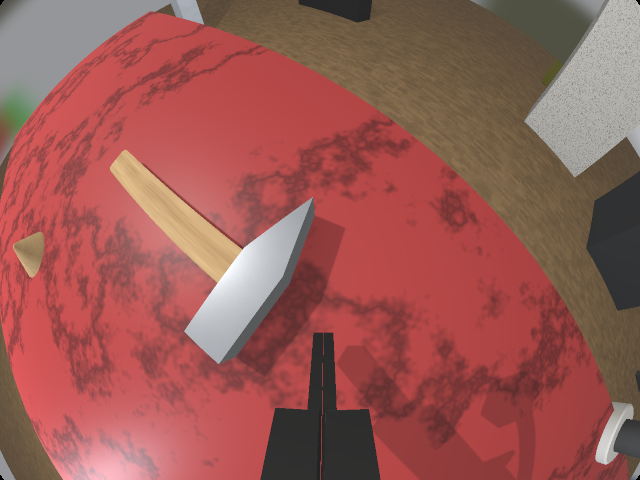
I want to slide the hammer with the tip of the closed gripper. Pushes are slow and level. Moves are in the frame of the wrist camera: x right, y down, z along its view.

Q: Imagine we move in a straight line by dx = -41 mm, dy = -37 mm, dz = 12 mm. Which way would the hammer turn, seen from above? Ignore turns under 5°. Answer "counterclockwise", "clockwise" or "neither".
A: counterclockwise

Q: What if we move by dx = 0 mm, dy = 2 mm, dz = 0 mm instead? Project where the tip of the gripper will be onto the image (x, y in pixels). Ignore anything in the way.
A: (323, 348)

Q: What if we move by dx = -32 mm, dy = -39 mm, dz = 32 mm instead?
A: (272, 267)

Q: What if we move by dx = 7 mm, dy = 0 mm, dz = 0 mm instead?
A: (335, 344)

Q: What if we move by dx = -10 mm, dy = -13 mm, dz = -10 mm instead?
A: (302, 328)

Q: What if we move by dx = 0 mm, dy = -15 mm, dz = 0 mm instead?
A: (323, 319)

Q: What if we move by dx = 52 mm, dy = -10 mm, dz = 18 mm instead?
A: (405, 314)
